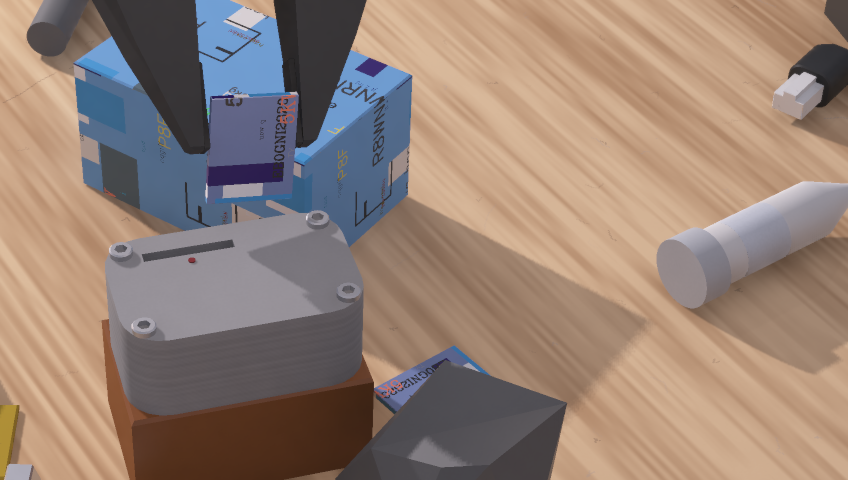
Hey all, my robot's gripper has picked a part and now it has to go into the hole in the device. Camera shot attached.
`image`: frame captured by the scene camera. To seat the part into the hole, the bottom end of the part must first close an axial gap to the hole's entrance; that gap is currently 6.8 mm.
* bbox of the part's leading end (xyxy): [205, 195, 291, 204]
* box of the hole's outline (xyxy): [141, 239, 235, 261]
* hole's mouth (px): (188, 250)
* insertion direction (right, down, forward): [-0.04, 0.77, 0.63]
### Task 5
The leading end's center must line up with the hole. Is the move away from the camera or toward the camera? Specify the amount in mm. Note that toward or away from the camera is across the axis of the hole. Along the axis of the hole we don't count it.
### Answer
toward, 12.8 mm
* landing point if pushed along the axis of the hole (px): (249, 219)
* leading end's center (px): (248, 200)
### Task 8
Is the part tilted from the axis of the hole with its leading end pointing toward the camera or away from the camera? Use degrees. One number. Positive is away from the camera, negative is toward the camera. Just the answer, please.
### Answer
-10
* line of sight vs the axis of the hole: 50°
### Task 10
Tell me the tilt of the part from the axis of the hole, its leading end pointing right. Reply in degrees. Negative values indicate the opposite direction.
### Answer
-4
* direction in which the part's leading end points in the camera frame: [-0.09, 0.87, 0.48]
